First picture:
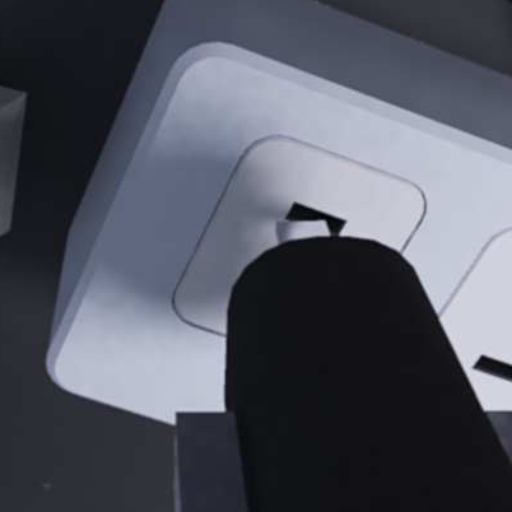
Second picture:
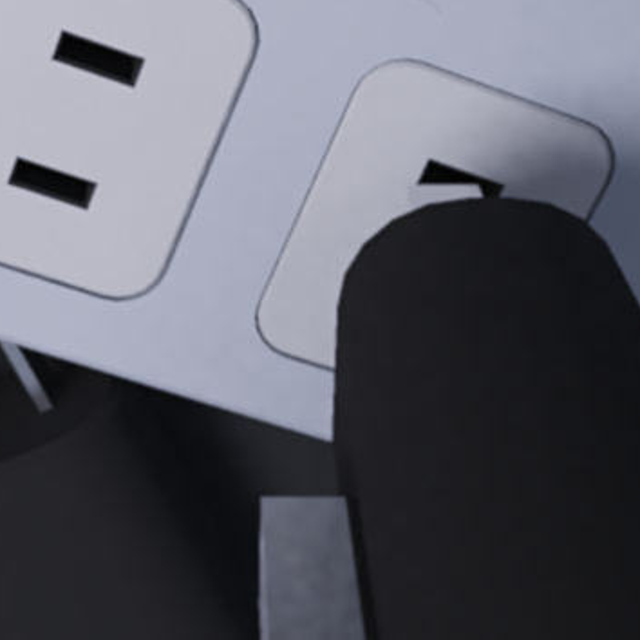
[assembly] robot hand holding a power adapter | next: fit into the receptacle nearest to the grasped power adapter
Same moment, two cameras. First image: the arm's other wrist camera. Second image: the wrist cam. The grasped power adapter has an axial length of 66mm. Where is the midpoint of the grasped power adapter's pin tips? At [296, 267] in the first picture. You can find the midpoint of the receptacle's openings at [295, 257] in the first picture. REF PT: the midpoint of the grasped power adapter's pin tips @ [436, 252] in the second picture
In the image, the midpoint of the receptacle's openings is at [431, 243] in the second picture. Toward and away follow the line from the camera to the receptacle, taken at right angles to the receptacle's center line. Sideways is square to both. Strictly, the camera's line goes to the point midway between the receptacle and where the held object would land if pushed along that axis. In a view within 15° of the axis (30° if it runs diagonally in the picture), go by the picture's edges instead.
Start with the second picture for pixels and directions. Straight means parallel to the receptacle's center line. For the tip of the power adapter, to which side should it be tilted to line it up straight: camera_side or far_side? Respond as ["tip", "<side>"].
["tip", "far_side"]

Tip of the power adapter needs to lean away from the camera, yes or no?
Yes

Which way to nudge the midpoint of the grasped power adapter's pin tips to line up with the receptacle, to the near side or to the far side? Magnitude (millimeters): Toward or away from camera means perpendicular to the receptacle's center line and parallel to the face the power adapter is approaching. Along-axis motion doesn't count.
far side, 0.1 mm

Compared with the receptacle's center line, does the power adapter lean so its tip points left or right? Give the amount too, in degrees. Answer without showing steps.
right, 3°

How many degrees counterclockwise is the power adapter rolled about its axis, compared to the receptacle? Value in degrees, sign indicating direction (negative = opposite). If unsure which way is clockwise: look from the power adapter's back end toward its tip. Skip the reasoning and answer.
+21

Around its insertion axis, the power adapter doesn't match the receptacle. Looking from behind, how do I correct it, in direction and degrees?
Clockwise by 21°

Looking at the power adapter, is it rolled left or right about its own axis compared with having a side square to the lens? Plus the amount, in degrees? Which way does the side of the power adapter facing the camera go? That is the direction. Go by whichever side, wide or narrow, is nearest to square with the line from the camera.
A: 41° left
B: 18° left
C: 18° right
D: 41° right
C
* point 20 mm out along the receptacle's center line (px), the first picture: [314, 352]
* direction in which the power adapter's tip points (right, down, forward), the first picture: [0.01, -0.44, 0.90]
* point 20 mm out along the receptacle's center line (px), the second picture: [477, 354]
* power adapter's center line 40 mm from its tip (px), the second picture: [527, 553]
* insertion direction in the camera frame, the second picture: [-0.03, -0.39, 0.92]
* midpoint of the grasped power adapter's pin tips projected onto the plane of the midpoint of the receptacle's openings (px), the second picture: [432, 242]
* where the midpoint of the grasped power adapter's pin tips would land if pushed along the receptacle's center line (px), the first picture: [294, 258]
